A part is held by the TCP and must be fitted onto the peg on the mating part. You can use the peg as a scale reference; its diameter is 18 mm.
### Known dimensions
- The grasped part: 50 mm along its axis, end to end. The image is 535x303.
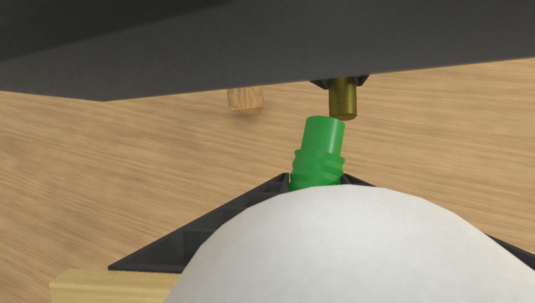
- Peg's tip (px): (342, 118)
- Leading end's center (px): (325, 122)
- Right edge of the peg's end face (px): (354, 118)
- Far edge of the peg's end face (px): (342, 120)
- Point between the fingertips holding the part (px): (314, 178)
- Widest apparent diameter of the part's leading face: 40 px
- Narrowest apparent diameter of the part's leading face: 12 px
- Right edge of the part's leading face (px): (345, 125)
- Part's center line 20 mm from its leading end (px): (319, 156)
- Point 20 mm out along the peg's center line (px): (343, 148)
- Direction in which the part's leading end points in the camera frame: [0.21, -0.96, 0.19]
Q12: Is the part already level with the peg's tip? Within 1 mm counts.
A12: No
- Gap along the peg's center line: 9 mm
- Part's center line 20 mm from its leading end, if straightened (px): (325, 157)
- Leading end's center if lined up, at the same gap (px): (343, 131)
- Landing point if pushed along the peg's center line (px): (325, 107)
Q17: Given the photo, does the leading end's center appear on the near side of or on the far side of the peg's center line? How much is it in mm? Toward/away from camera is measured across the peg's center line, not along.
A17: Unclear from this view: somewhere between 39 mm to the near side and 27 mm to the near side. I'd look again from closer, or from another side.
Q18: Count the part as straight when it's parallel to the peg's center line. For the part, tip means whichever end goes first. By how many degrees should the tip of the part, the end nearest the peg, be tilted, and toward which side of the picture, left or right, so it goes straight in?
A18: 10° to the left
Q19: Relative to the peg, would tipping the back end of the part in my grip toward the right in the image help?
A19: Yes
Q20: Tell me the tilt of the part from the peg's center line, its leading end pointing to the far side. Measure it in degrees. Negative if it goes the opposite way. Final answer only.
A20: 6
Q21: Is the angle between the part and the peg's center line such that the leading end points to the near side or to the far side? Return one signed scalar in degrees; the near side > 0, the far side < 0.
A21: -6
